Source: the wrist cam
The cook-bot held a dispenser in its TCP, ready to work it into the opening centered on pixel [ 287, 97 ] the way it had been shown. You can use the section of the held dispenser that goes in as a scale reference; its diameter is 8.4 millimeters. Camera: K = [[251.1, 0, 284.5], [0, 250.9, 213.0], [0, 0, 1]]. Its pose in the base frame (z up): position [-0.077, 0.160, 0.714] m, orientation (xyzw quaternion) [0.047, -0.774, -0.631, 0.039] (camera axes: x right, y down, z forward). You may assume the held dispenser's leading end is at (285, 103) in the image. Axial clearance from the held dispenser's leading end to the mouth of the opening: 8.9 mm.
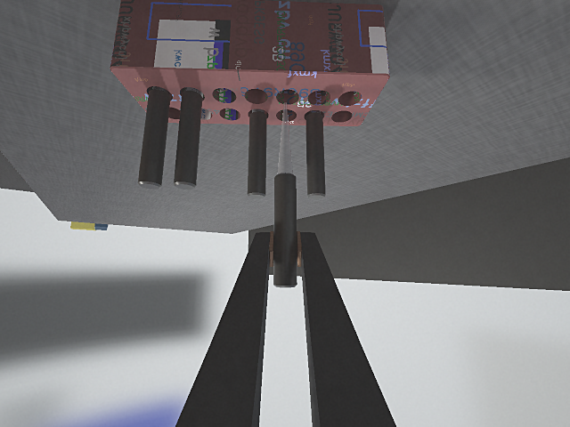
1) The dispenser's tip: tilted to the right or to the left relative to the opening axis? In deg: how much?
0°
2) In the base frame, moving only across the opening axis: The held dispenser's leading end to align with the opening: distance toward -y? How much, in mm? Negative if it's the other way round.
-6.8
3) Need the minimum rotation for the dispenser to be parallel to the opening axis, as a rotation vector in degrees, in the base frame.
[0, 0, 0]
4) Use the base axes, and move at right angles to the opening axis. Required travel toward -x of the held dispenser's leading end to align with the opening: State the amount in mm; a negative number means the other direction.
2.3
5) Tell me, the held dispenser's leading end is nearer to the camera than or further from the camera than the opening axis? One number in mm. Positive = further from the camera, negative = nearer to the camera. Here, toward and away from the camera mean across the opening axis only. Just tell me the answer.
-7.0
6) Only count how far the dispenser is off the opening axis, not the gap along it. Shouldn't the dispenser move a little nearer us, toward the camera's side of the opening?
No
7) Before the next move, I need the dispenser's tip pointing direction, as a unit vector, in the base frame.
[0.00, 0.00, -1.00]
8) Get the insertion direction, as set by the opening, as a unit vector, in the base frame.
[0.00, 0.00, -1.00]
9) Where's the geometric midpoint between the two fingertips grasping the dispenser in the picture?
(285, 238)
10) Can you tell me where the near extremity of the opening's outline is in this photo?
(287, 89)
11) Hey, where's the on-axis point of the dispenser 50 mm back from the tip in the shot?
(285, 189)
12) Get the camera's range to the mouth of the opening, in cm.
16.4 cm
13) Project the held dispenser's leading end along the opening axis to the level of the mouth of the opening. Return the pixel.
(285, 89)
